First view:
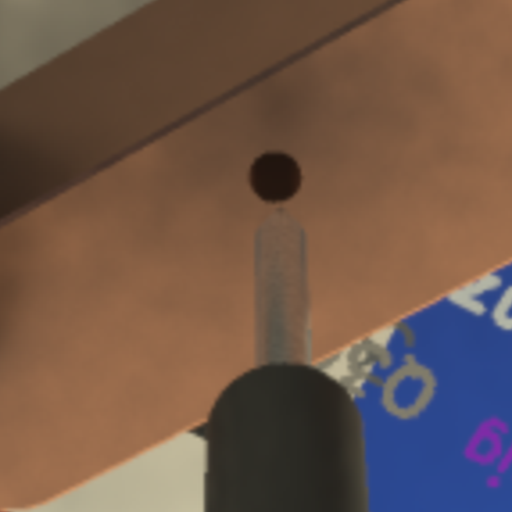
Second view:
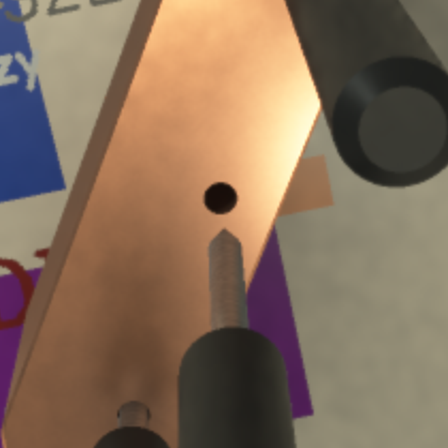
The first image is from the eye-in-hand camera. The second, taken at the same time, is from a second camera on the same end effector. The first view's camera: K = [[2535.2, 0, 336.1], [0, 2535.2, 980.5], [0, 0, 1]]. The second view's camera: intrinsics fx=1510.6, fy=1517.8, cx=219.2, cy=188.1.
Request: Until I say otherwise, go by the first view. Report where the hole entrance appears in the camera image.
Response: [275, 177]

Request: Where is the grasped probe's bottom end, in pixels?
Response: [280, 210]

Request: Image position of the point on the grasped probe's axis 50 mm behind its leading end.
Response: [286, 498]

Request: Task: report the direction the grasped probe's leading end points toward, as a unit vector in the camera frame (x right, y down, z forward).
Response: [-0.03, -0.63, 0.78]

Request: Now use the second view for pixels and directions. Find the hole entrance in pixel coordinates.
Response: [220, 198]

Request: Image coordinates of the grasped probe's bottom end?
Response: [224, 230]

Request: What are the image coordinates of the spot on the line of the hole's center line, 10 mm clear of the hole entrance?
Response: [223, 224]

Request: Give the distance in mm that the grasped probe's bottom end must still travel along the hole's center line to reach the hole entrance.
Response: 9 mm

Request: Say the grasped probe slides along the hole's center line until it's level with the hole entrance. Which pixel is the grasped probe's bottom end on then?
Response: [221, 205]

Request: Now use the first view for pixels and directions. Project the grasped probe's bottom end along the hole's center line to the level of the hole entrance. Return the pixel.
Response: [281, 167]

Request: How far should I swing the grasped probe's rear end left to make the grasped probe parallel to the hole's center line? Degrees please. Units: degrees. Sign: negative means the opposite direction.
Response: 1

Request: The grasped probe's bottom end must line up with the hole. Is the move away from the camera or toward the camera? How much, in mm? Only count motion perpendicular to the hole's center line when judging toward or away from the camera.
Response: away, 1 mm

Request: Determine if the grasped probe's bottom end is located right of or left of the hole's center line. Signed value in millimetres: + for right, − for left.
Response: 1

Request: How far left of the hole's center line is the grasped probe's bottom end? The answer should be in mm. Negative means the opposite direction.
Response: -1

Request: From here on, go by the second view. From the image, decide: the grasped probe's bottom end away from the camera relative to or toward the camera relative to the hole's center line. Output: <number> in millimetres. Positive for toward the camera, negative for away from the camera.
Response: -1

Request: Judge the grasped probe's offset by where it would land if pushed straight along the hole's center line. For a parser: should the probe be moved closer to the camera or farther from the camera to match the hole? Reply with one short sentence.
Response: It should be moved closer to the camera.
